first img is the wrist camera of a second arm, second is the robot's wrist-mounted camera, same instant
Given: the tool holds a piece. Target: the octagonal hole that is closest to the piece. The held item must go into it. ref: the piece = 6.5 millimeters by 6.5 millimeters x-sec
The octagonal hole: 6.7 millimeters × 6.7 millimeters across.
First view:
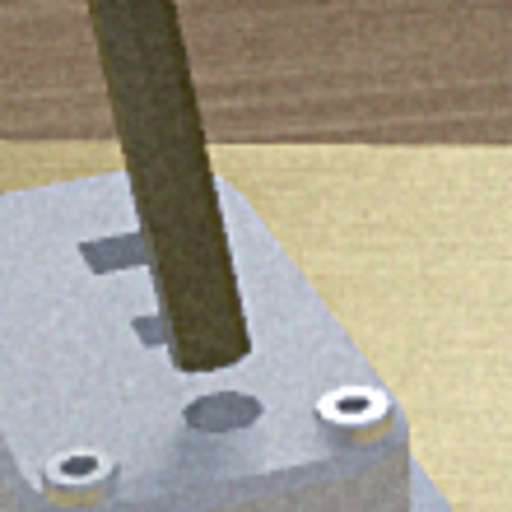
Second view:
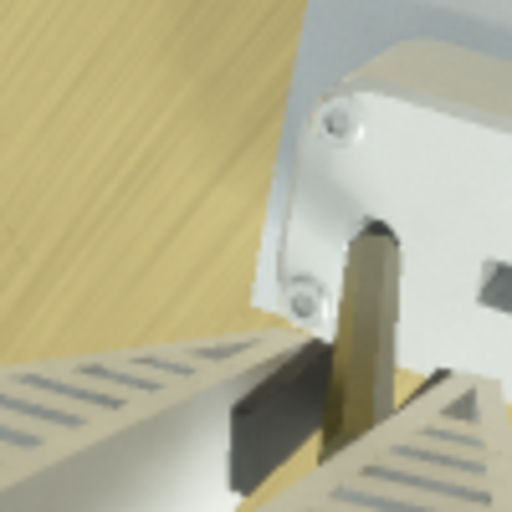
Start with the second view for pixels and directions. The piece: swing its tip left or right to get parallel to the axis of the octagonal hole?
Right
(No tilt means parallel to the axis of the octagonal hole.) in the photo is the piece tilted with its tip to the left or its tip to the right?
left
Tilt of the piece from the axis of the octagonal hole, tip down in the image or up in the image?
Up
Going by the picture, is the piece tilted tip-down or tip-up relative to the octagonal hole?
tip-up
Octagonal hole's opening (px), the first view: (223, 411)
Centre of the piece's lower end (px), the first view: (213, 362)
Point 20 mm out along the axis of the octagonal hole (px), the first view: (203, 198)
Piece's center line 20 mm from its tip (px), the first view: (160, 132)
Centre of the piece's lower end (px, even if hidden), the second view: (373, 259)
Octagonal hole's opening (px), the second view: (373, 245)
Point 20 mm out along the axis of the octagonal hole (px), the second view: (313, 305)
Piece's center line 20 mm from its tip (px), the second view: (367, 326)
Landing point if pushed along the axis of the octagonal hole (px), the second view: (384, 248)
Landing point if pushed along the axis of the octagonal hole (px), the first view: (217, 403)
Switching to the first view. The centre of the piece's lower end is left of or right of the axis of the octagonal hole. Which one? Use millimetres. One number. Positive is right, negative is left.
0
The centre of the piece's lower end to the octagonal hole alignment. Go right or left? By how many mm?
0 mm
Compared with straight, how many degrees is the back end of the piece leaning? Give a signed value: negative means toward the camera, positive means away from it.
+15°
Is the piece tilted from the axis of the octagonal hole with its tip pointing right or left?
Right
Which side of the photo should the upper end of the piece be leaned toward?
The right.
